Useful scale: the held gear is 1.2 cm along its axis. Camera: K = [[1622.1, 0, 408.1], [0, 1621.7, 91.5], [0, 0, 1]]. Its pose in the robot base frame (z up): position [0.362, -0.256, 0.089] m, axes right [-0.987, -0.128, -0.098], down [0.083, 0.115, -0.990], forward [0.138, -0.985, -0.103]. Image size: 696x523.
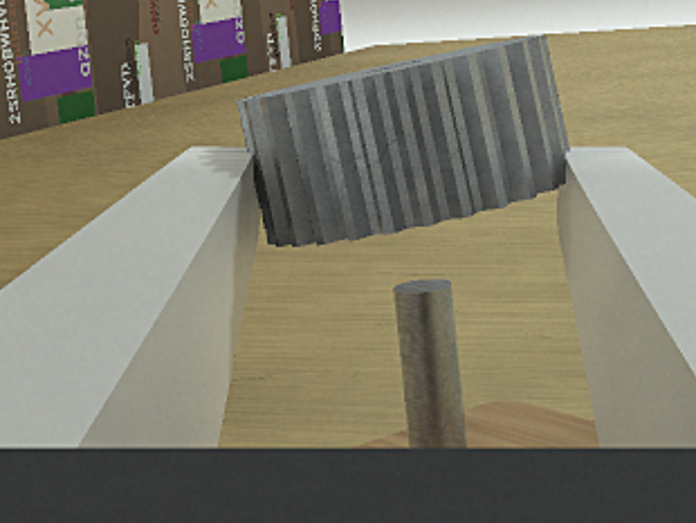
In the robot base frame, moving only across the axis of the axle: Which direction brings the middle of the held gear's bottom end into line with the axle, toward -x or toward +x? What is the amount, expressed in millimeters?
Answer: +x, 1.5 mm
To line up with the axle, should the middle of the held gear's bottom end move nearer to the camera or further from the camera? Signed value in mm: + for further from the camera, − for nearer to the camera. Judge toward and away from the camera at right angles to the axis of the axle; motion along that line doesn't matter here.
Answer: 6.8
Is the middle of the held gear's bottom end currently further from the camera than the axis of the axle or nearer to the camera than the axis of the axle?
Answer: Nearer
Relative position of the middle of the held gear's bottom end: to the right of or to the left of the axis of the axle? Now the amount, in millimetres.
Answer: Right, 0.6 mm
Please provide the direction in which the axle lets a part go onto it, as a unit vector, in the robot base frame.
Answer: [0.00, 0.00, -1.00]
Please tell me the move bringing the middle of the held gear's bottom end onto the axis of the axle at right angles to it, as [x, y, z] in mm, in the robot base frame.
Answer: [1.5, -6.6, 0.0]
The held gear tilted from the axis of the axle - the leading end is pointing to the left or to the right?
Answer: Right
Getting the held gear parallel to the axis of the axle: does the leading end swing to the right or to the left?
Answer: Left
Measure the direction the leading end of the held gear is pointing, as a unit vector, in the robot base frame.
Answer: [-0.12, 0.04, -0.99]
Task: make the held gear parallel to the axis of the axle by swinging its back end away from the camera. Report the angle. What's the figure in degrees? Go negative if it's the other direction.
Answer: -4
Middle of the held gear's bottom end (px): (421, 207)
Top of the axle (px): (422, 285)
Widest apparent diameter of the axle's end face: 58 px
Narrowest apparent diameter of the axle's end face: 13 px
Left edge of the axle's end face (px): (393, 288)
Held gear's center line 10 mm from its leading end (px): (396, 92)
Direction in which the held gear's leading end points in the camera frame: [0.21, 0.98, 0.04]
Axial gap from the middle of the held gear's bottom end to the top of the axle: 8.2 mm
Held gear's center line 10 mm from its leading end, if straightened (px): (409, 90)
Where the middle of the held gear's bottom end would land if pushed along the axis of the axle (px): (430, 302)
